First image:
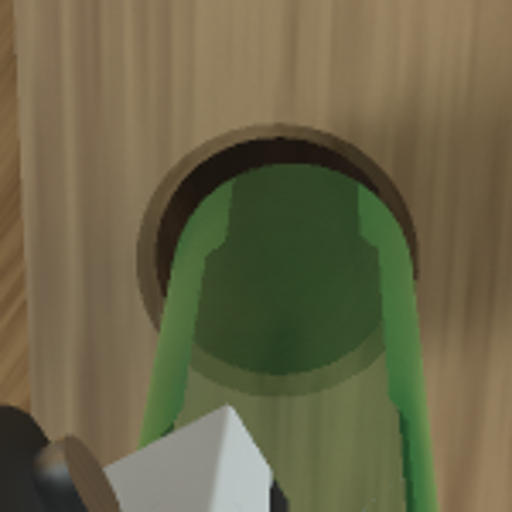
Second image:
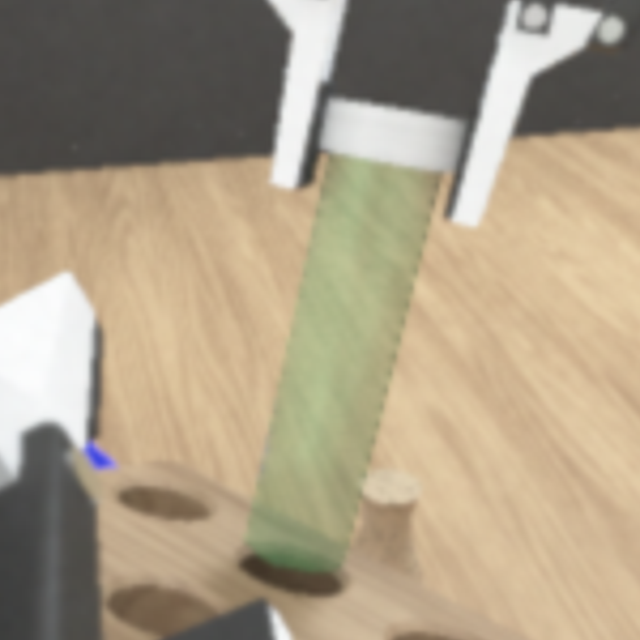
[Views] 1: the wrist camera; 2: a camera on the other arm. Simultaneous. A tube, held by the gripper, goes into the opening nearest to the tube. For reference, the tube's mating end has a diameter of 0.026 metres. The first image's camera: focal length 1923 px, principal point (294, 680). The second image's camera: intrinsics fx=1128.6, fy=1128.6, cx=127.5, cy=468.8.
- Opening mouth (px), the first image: (277, 265)
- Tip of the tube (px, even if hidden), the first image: (292, 278)
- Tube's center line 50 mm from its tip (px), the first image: (284, 484)
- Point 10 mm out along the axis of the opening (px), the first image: (275, 296)
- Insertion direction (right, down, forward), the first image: [0.01, -0.52, 0.86]
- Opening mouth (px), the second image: (292, 568)
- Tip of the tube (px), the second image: (294, 552)
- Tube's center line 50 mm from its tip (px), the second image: (337, 365)
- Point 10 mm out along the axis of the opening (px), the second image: (301, 533)
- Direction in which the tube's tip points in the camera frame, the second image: [-0.17, 0.93, 0.33]
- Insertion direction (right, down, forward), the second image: [-0.18, 0.92, 0.34]
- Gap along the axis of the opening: 5.1 mm
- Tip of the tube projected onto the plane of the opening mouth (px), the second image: (289, 570)
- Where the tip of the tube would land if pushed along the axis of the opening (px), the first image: (293, 263)
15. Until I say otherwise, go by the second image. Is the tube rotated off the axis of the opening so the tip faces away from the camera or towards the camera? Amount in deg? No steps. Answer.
Towards, 1°
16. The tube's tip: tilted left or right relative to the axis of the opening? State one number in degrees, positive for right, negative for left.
+1
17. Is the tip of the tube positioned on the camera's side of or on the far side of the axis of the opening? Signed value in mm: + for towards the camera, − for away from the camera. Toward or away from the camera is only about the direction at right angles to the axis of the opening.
+1.7
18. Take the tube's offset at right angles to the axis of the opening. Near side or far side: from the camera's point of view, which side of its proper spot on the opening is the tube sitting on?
Near side
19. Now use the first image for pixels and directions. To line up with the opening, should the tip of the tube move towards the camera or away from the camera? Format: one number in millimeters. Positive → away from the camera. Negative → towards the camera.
+0.4
